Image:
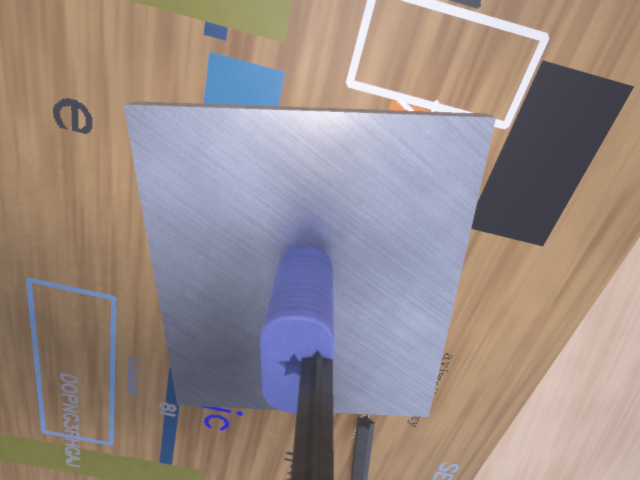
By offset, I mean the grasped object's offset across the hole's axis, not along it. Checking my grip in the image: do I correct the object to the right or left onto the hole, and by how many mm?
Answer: Left, 6.9 mm

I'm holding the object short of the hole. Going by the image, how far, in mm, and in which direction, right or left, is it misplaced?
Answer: 6.9 mm, right

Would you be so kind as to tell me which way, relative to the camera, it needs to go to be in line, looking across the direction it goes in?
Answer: Away from the camera

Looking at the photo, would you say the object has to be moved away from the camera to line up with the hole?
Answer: Yes

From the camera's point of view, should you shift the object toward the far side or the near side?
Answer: The far side
